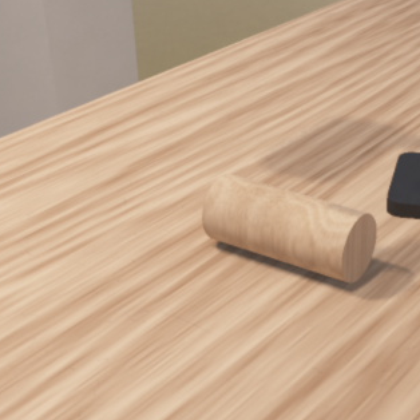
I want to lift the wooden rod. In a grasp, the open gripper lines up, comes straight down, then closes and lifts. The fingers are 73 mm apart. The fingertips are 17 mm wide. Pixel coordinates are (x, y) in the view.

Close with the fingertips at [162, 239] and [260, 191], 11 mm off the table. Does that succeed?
No.
